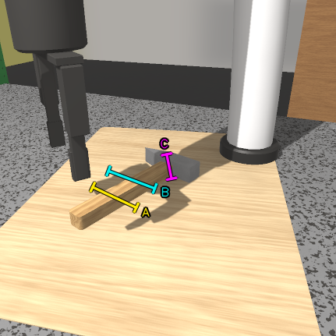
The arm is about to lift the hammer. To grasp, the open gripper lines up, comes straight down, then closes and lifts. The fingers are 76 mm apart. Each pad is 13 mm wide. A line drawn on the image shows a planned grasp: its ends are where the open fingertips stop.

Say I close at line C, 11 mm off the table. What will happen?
It's held firmly, and lifts cleanly.
